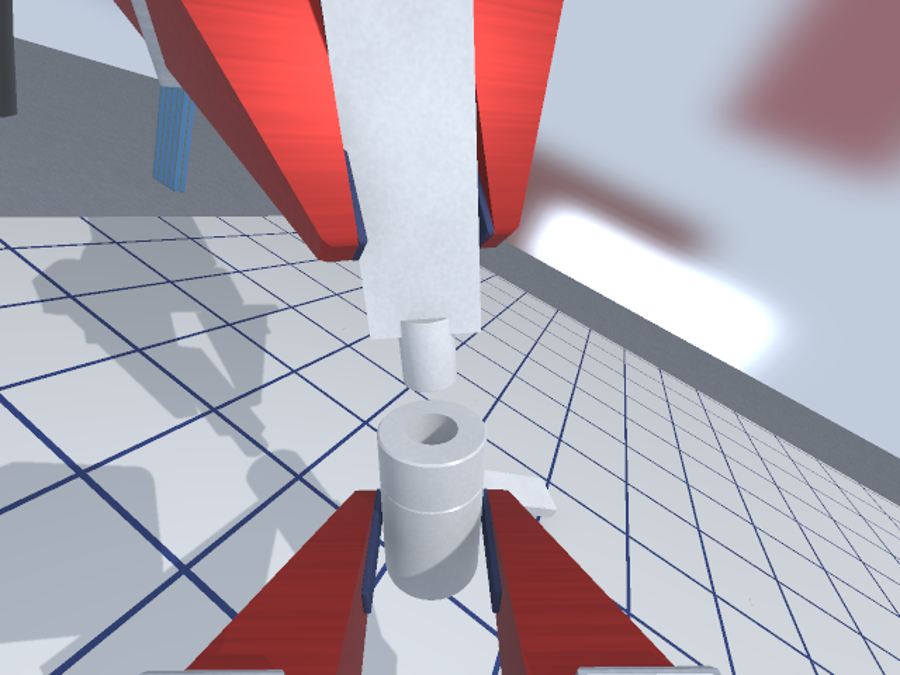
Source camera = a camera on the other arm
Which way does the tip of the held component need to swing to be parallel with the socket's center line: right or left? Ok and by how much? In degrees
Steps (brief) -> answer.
Tip at (430, 379)
50 mm back along its center line: (402, 53)
If it were straight, that would be at (430, 51)
The difference has a component of 27.8 px left
At about 7.48 px/mm, that's 27.8 / 7.48 = 3.7 mm
Its rear end leans asin(3.7 / 50) = 4° that way, so its tip points right
=> 4 degrees left
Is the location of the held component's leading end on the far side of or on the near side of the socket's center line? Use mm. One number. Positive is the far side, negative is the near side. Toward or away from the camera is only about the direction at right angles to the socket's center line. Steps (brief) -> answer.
Tip at (430, 379), socket at (432, 428)
Gap along the axis ≈ 11.9 mm
Pushed straight in, it lands at (430, 432)
Its miss has a component of 4.2 px to the near side
Scale that way ≈ 3.07 px/mm
Offset = 4.2 / 3.07 = 1.4 mm
=> -1.4
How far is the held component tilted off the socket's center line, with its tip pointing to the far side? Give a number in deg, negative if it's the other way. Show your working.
If it were straight, the held component would be seen about 60° from end-on
It's seen about 61° from end-on
Its rear end leans 61 - 60 = 1° to the far side, so its tip points to the near side
=> -1
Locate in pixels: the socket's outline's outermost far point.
(432, 413)
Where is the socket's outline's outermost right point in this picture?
(458, 428)
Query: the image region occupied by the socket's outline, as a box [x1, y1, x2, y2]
[406, 413, 458, 444]
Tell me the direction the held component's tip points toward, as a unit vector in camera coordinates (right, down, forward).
[0.07, 0.91, 0.41]
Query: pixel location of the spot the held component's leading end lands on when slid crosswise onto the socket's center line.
(432, 375)
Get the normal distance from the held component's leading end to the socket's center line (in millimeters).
1.4
